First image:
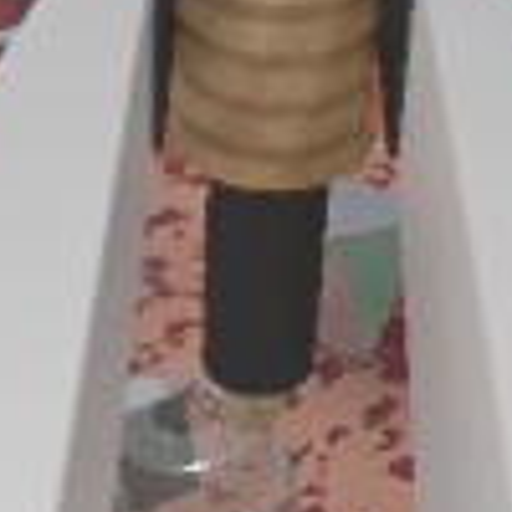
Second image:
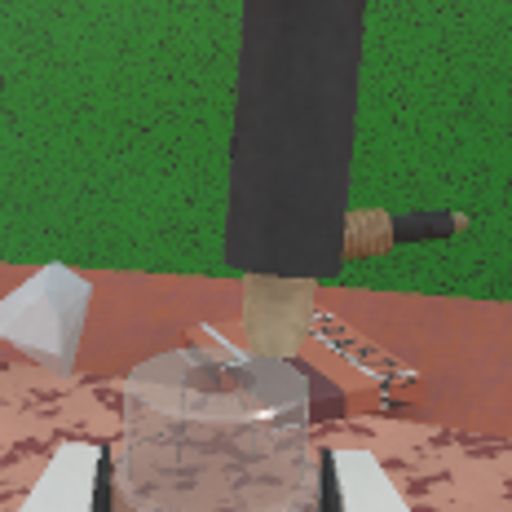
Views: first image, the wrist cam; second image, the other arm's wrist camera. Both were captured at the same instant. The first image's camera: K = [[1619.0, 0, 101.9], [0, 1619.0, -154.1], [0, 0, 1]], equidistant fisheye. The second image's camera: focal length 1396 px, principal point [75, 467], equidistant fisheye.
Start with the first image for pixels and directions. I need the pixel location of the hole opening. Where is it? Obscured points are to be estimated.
[186, 410]
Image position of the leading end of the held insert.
[253, 418]
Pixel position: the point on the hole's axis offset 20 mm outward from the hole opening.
[151, 240]
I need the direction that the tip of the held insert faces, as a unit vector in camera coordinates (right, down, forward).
[0.01, 0.91, 0.42]
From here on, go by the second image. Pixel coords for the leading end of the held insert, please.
[273, 353]
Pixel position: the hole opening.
[218, 378]
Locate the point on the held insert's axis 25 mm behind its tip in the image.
[300, 49]
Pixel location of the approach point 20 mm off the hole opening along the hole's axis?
[223, 132]
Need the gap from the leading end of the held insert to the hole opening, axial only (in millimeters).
0.4 mm
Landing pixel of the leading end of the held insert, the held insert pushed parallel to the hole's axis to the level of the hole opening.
[273, 358]
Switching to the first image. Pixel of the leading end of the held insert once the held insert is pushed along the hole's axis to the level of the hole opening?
[254, 421]
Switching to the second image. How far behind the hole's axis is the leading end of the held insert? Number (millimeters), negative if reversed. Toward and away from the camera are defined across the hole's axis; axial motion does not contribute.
4.8
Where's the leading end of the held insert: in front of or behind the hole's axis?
Behind
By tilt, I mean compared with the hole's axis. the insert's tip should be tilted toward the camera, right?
no
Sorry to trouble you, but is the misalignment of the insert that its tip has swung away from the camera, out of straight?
No
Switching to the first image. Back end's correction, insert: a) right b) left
b
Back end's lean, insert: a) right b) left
a
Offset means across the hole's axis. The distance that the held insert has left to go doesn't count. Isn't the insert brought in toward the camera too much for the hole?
Yes
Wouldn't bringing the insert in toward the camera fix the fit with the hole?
No
